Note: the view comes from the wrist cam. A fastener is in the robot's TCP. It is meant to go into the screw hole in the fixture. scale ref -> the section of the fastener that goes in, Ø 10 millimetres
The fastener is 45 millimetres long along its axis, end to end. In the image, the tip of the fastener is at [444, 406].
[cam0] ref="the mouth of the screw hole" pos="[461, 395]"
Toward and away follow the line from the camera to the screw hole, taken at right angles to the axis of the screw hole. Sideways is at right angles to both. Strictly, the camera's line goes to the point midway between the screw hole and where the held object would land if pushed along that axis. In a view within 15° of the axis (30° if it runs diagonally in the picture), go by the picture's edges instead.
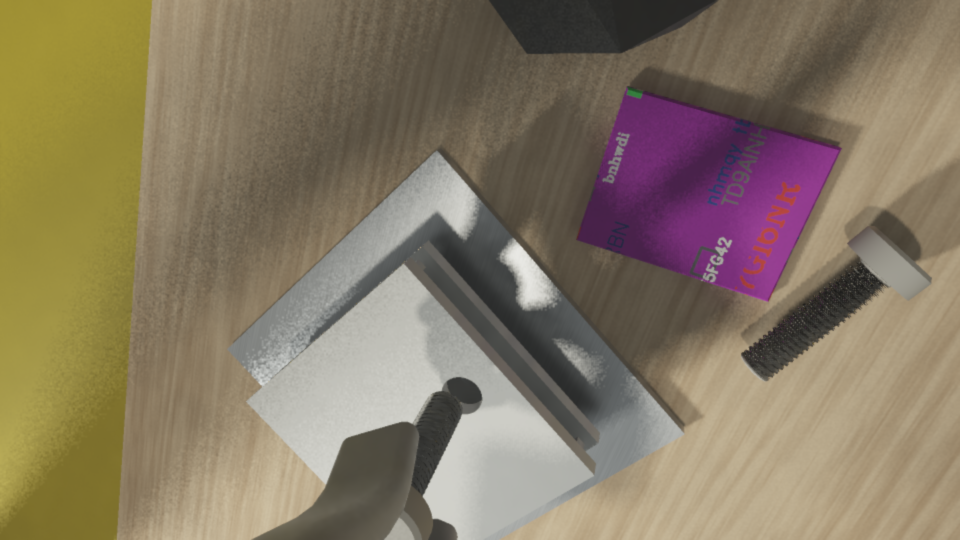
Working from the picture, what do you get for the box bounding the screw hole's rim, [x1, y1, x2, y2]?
[441, 377, 482, 414]
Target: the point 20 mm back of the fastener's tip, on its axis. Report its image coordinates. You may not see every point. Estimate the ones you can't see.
[418, 456]
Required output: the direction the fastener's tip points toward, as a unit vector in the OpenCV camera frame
[0.25, -0.37, 0.90]
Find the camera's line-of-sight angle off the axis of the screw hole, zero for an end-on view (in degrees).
35°
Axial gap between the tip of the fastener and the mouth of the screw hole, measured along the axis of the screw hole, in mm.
10.3 mm
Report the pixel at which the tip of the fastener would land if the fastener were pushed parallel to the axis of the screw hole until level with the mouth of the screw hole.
[455, 386]
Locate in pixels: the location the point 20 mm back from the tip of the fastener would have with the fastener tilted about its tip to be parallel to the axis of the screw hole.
[418, 453]
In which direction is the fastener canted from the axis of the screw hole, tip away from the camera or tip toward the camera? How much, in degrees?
toward, 2°
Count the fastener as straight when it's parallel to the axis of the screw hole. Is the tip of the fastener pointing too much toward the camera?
Yes
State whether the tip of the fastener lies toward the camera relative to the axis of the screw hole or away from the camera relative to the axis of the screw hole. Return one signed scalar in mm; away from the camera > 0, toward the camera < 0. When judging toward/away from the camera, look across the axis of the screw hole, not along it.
-1.7
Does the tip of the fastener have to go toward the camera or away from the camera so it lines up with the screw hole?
away
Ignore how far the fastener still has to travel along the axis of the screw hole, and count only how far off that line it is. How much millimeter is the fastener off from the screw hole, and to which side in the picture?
2.5 mm to the left
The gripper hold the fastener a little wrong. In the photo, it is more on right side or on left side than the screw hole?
Left side
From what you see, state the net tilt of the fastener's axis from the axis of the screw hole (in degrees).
2°
